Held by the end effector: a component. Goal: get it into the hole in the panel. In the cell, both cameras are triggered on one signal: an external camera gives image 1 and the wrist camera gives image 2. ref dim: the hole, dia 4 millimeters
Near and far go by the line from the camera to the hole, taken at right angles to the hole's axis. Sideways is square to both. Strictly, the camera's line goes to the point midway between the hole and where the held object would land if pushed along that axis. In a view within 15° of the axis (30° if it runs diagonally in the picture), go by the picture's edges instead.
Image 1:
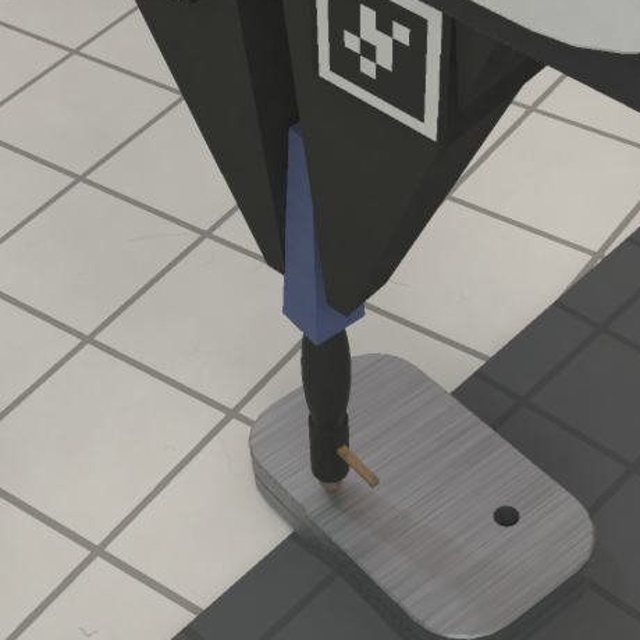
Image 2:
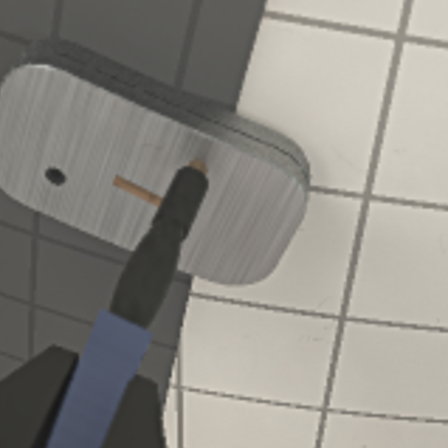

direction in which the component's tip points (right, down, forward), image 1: [0.00, 0.66, 0.75]
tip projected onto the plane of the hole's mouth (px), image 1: (331, 485)
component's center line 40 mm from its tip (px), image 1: (324, 316)
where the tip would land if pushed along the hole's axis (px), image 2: (199, 164)
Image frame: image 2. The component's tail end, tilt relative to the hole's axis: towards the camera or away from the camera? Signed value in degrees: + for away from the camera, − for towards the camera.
-1
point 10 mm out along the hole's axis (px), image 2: (37, 213)
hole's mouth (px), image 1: (506, 516)
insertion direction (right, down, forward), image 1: [0.06, 0.72, 0.69]
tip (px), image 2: (199, 165)
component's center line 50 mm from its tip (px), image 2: (96, 392)
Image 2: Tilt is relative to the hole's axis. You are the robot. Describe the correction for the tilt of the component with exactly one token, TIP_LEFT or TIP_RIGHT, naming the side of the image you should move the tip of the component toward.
TIP_LEFT
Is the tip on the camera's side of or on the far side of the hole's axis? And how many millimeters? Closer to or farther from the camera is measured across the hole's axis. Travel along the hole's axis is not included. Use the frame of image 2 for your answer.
camera's side, 17 mm
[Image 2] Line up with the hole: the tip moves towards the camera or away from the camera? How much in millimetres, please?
away, 17 mm
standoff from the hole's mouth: 0 mm
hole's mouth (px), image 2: (55, 176)
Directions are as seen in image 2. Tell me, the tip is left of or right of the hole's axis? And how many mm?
right, 22 mm
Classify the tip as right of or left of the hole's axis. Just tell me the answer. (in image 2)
right
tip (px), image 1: (331, 483)
